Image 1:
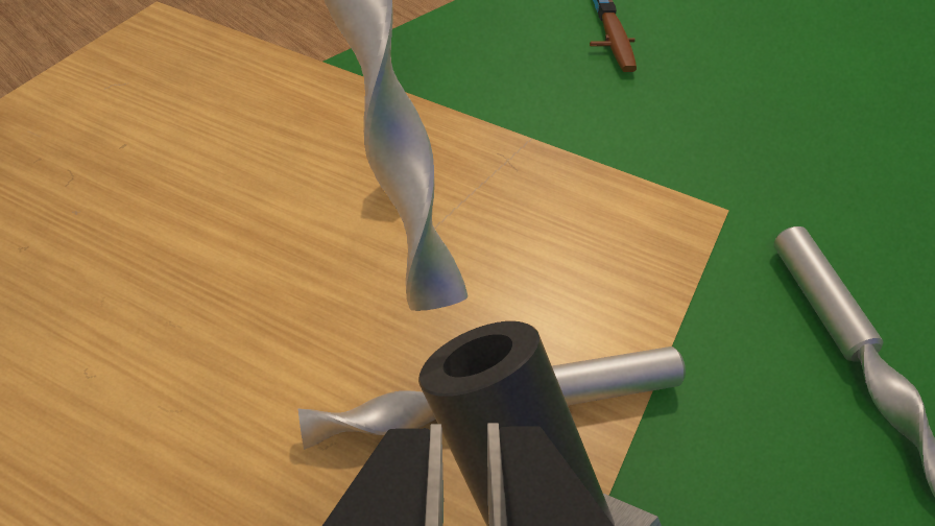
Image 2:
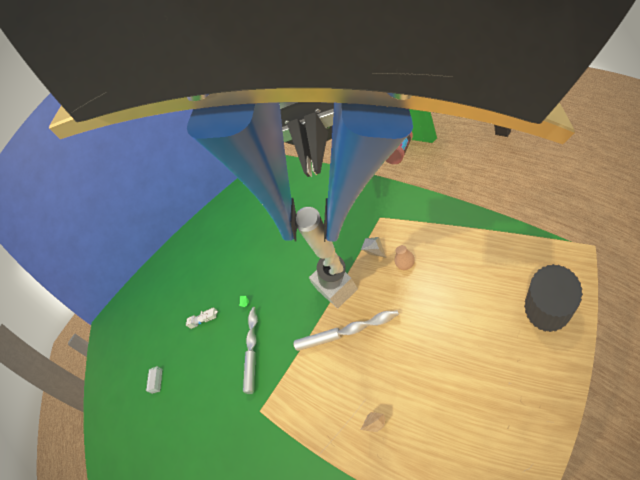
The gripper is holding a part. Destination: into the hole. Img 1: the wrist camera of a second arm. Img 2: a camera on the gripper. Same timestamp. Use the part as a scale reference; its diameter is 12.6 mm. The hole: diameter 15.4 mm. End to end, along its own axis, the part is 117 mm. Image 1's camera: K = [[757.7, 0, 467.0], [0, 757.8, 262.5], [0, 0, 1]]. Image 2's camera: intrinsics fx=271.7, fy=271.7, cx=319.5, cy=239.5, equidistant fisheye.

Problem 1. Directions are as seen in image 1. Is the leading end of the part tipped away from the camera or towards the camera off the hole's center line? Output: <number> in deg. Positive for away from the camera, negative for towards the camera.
3

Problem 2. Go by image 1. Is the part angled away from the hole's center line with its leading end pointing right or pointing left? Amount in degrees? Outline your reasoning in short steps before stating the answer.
Leading end at (438, 302)
50 mm back along its center line: (375, 62)
If it were straight, that would be at (336, 74)
The difference has a component of 40.1 px right
At about 5.39 px/mm, that's 40.1 / 5.39 = 7.4 mm
Its back end leans asin(7.4 / 50) = 9° that way, so its leading end points left
Answer: left, 9 degrees

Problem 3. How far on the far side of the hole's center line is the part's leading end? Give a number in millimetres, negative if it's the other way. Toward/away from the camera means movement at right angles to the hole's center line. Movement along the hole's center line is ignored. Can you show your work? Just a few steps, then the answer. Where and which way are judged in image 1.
Image 1: leading end at (438, 302), hole at (477, 355)
Image 2: leading end at (336, 270), hole at (331, 267)
Let g be the gap along the axis, d the offset away from image 1's camera, and s the offset to the right in image 1
s ≈ -2.9 mm
In image 1 it looks 13.2 mm out along the axis: 0.9 g + 0.44 d = 13.2
In image 2 it looks -1.8 mm out along the axis: 0.22 g - 0.91 d - 0.35 s = -1.8
Solving: g = 11.8 mm, d = 5.9 mm
Answer: 5.9

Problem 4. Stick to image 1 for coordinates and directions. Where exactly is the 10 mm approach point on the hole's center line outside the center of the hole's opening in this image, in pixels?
(459, 314)

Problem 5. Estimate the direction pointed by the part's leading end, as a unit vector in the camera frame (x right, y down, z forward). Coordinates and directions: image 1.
[0.22, 0.91, 0.36]

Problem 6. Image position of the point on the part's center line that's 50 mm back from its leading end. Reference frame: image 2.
(327, 255)

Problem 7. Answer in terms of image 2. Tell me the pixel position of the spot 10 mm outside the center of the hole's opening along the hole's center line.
(331, 265)

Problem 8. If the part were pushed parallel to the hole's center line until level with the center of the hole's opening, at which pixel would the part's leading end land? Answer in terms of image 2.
(336, 272)

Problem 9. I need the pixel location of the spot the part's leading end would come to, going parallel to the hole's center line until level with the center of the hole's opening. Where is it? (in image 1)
(459, 349)

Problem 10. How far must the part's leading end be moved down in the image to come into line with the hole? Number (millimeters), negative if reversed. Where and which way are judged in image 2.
-4.9

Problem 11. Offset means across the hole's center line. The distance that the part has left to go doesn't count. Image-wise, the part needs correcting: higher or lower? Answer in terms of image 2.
Higher
